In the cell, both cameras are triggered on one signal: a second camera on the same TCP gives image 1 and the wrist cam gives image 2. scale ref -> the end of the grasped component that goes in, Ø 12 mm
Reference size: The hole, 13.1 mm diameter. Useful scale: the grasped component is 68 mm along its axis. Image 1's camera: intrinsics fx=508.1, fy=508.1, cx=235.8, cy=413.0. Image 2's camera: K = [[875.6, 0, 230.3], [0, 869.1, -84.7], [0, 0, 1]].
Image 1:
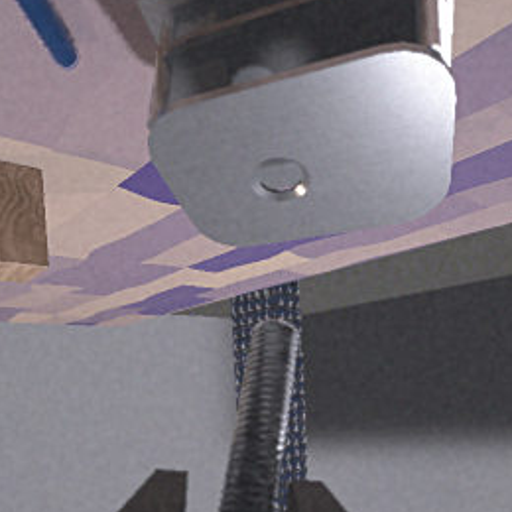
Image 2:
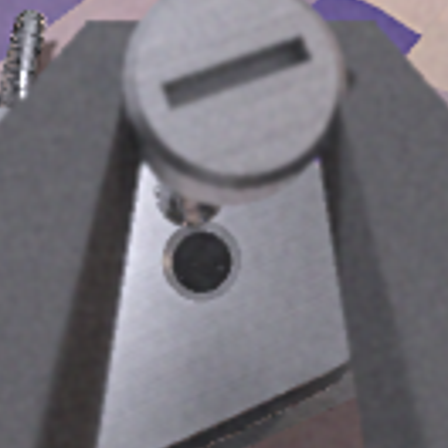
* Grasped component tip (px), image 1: (276, 332)
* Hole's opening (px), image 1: (279, 180)
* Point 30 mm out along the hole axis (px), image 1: (274, 273)
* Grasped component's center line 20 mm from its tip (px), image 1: (264, 401)
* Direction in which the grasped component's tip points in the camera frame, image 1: [0.17, -0.87, 0.46]
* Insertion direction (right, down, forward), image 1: [0.07, -0.96, 0.28]
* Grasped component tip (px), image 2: (189, 192)
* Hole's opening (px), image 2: (201, 259)
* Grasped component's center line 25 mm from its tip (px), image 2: (201, 161)
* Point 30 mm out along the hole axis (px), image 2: (197, 210)
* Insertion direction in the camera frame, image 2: [0.00, 0.62, 0.78]
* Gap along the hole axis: 49.0 mm
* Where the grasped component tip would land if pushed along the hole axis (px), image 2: (197, 277)
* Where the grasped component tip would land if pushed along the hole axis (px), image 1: (284, 171)
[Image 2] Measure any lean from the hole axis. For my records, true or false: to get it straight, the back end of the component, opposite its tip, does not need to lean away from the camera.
False
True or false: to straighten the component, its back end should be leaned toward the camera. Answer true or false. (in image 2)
false
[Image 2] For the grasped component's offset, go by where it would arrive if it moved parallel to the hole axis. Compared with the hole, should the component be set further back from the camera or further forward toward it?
Further back
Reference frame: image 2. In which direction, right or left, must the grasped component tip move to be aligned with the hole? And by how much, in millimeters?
1.2 mm right
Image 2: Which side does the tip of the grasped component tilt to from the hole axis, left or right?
Left
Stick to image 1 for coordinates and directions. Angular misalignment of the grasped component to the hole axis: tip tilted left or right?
Right
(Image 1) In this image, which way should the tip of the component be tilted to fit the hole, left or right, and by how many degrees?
Left, 6 degrees
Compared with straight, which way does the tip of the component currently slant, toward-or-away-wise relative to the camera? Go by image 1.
Away from the camera
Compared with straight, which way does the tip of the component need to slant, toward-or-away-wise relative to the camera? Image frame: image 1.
Toward the camera
